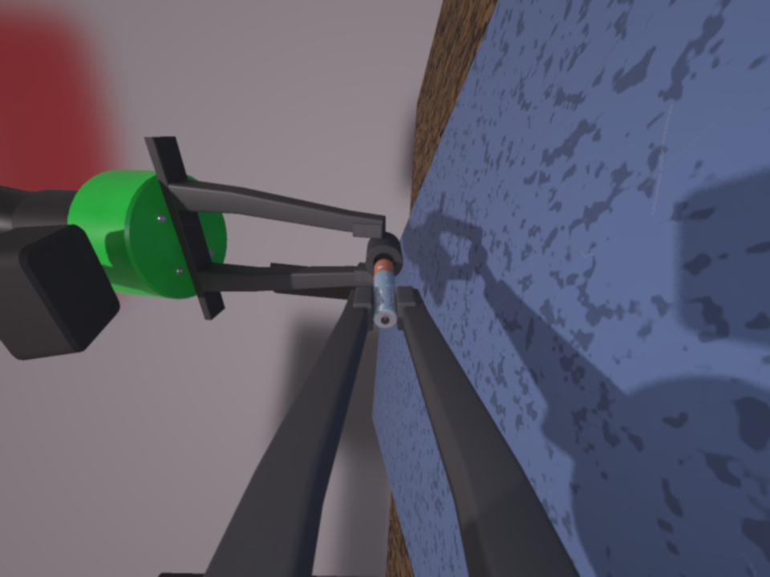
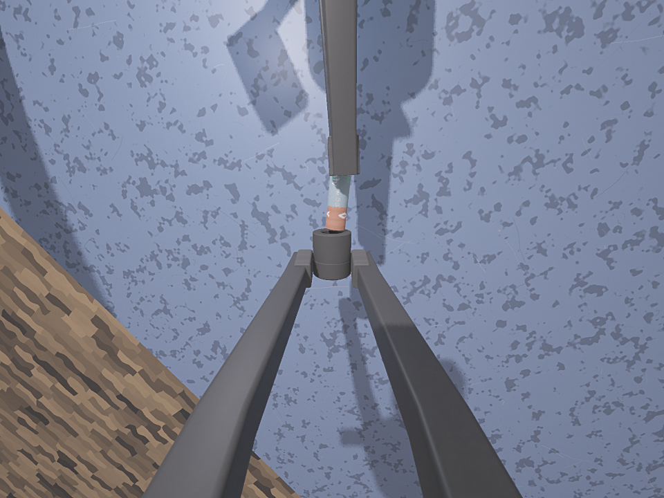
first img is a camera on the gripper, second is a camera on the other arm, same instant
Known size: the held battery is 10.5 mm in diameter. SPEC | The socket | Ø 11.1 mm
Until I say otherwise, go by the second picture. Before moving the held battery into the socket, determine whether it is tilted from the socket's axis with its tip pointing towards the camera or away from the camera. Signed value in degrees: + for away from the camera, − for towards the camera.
0

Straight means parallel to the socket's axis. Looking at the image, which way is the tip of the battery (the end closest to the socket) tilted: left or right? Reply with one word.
left
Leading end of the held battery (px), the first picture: x=384, y=267
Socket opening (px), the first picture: x=384, y=263
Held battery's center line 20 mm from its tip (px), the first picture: x=384, y=287
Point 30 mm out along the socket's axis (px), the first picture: x=384, y=290
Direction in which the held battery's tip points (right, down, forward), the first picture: [-0.01, -0.57, 0.82]
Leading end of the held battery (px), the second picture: x=335, y=228
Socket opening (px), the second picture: x=332, y=231
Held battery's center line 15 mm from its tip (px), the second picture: x=338, y=200
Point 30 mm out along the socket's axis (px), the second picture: x=332, y=172
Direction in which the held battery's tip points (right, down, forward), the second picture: [-0.10, 0.96, 0.26]
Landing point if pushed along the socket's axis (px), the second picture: x=335, y=231
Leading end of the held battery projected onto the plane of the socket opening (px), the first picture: x=384, y=266
